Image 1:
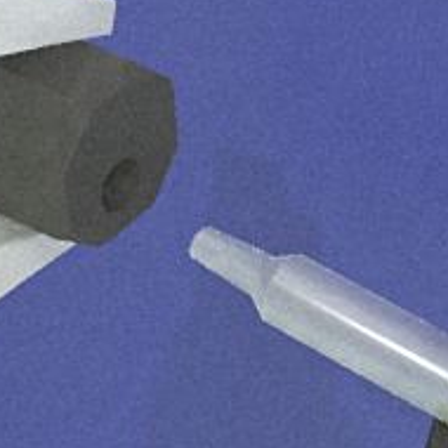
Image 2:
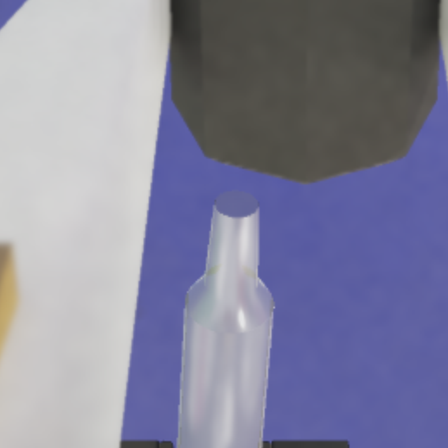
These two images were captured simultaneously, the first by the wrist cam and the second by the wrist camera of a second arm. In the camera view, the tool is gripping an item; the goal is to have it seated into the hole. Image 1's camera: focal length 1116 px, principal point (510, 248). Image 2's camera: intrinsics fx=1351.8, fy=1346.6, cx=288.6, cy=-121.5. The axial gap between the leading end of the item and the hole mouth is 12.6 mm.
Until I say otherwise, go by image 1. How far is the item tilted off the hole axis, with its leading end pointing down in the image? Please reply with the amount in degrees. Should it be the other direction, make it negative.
-4
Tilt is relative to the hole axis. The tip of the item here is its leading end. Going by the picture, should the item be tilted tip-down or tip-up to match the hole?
tip-down
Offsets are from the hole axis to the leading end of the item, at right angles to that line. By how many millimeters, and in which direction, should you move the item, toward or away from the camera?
2.9 mm toward the camera
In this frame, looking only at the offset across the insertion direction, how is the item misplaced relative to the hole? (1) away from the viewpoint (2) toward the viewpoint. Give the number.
1
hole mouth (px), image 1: (121, 184)
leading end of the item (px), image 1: (201, 242)
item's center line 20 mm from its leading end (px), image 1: (326, 311)
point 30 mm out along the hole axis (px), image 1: (315, 271)
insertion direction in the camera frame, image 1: [-0.90, -0.38, 0.23]
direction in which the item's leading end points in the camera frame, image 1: [-0.87, -0.45, 0.22]
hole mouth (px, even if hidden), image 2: (269, 112)
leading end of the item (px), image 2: (236, 204)
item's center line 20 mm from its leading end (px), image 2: (226, 349)
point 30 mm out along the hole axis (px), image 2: (271, 337)
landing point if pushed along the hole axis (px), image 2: (234, 105)
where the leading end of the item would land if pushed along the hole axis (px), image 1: (123, 207)
